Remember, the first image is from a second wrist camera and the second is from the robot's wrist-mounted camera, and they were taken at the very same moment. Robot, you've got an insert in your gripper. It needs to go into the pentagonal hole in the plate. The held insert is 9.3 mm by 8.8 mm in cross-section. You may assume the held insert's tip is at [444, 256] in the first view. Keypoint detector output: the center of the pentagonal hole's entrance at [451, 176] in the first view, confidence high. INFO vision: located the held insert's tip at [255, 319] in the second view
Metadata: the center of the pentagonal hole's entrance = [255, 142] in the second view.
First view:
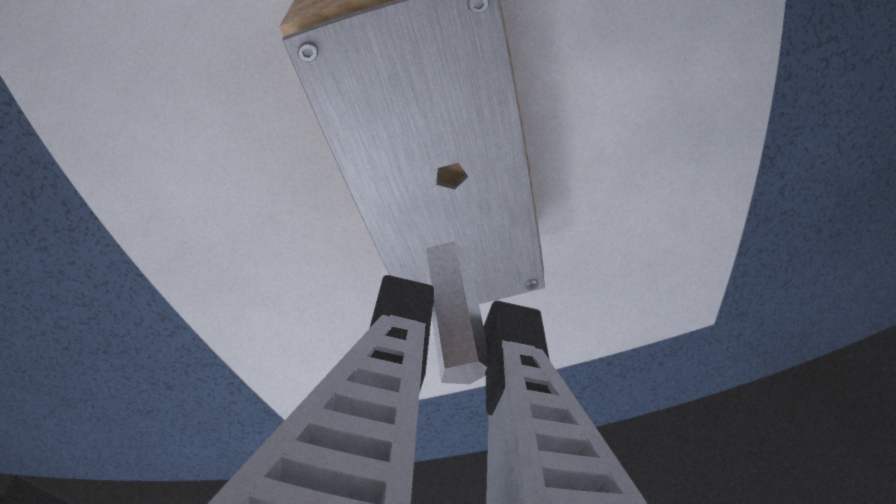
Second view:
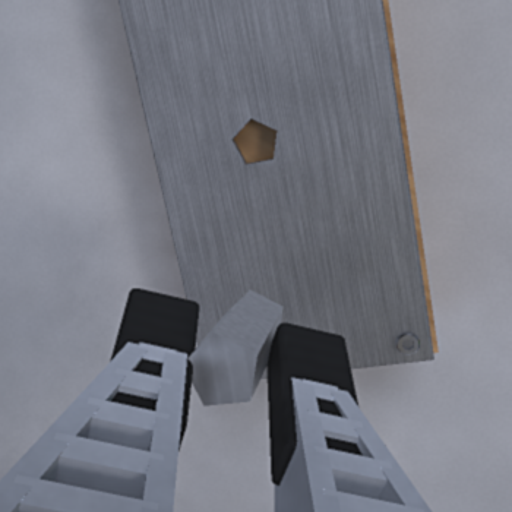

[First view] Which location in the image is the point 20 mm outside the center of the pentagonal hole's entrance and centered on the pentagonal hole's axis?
[459, 217]

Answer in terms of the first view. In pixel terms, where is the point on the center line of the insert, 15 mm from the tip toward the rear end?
[456, 320]

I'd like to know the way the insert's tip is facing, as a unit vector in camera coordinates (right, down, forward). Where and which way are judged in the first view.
[-0.14, -0.77, 0.62]

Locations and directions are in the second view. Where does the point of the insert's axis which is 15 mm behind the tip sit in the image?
[237, 346]

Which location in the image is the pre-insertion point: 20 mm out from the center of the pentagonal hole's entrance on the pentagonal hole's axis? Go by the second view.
[242, 152]

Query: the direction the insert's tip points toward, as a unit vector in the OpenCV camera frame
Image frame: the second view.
[0.21, -0.15, 0.97]

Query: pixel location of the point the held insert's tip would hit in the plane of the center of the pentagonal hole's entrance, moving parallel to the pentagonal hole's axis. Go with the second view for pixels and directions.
[287, 236]

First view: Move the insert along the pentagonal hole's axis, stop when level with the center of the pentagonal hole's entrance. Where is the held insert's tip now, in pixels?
[422, 118]

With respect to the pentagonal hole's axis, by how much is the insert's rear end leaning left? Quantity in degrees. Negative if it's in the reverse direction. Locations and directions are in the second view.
1

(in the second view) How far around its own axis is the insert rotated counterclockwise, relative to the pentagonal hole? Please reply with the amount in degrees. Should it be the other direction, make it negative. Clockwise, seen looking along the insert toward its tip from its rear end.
0

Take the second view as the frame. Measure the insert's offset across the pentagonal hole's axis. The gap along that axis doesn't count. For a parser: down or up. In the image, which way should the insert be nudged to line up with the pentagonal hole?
up

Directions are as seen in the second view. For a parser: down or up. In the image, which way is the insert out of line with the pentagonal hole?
down

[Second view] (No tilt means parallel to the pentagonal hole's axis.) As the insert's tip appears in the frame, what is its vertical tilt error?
Tip tilted down

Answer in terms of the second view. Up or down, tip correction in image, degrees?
Up 7°
